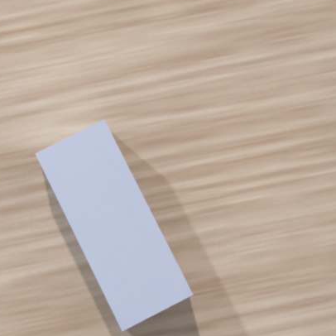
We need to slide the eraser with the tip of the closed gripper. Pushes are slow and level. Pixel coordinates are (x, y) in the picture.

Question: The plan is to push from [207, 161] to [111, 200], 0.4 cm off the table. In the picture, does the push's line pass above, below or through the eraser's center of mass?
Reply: Above it

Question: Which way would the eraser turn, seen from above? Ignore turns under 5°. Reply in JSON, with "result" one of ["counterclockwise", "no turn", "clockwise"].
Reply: {"result": "counterclockwise"}
